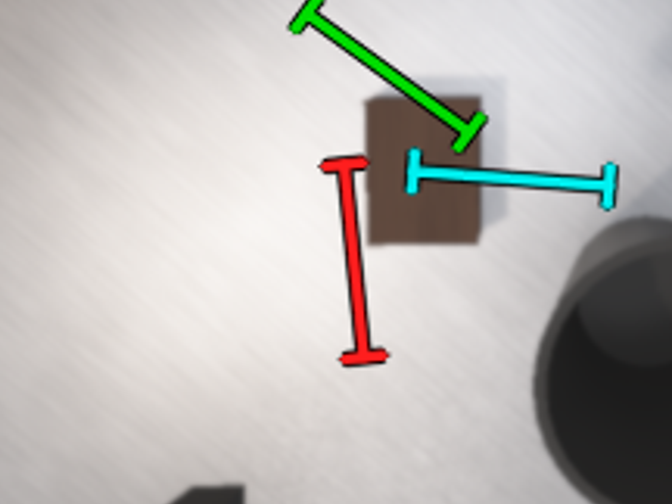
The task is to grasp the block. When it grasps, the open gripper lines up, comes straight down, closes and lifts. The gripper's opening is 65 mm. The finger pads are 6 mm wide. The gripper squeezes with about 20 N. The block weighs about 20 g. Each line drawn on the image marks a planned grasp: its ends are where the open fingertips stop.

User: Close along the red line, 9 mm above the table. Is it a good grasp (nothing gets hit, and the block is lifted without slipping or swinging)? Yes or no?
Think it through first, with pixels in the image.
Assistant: Open fingertips: (344, 164) and (363, 357)
Way in: clear.
Between the pads: nothing. They close 4 mm to the side of it.
Answer: No
